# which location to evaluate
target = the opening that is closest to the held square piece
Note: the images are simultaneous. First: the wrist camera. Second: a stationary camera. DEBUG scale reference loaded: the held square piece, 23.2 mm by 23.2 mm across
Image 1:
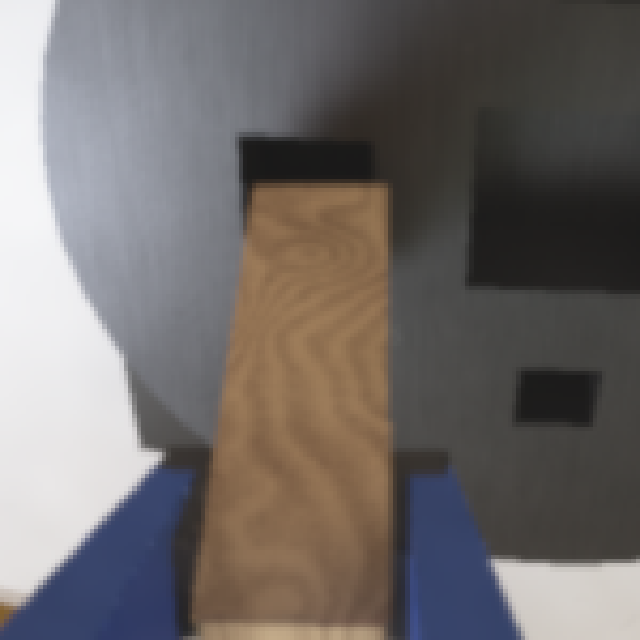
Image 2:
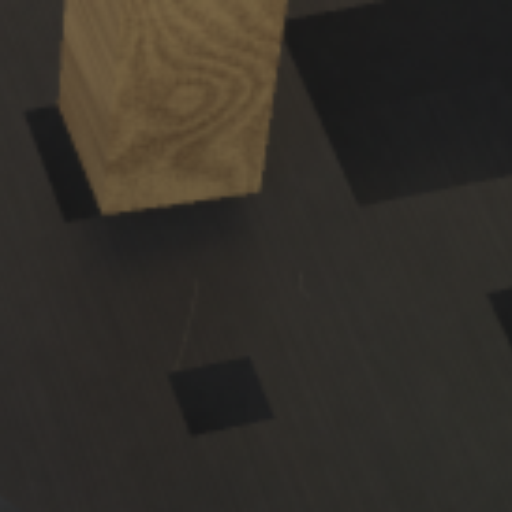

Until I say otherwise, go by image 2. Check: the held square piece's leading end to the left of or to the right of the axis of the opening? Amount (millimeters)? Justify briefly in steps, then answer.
Tip at (157, 152), opening at (123, 150)
Gap along the axis ≈ 4.2 mm
Pushed straight in, it lands at (157, 174)
Its miss has a component of 34.4 px to the right
Scale that way ≈ 6.9 px/mm
Offset = 34.4 / 6.9 = 5.0 mm
Final answer: right, 5.0 mm

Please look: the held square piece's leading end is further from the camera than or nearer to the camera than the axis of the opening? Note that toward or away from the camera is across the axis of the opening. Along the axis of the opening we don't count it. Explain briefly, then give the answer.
Image 2: tip at (157, 152), opening at (123, 150)
Image 1: tip at (322, 235), opening at (305, 192)
Let g be the gap along the axis, d the offset away from image 2's camera, and s the offset to the right in image 2
s ≈ 5.0 mm
In image 2 it looks -0.3 mm out along the axis: 0.74 g + 0.68 d - 0.01 s = -0.3
In image 1 it looks 6.8 mm out along the axis: 0.62 g - 0.79 d + 0.05 s = 6.8
Solving: g = 4.2 mm, d = -5.0 mm
Final answer: nearer

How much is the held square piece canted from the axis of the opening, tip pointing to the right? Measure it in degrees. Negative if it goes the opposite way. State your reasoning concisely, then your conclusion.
Tip at (157, 152)
20 mm back along its center line: (169, 38)
If it were straight, that would be at (158, 41)
The difference has a component of 11.5 px to the right
At about 7.28 px/mm, that's 11.5 / 7.28 = 1.6 mm
Its tail end leans asin(1.6 / 20) = 5° that way, so its tip points to the left
Final answer: -5

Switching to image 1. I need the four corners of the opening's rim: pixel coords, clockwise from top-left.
(236, 133), (372, 142), (372, 248), (244, 239)

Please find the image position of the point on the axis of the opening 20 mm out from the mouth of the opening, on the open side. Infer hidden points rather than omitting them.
(289, 264)

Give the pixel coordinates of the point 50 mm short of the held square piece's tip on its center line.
(308, 446)

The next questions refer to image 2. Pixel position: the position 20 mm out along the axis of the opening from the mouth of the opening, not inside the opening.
(121, 41)

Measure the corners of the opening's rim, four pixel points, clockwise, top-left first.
(23, 111), (179, 80), (225, 190), (65, 222)

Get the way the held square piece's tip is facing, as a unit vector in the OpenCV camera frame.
[-0.08, 0.53, 0.84]

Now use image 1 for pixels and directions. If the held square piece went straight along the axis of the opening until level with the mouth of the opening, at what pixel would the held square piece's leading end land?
(325, 220)

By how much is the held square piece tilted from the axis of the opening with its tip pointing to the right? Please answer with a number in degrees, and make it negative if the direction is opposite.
-5
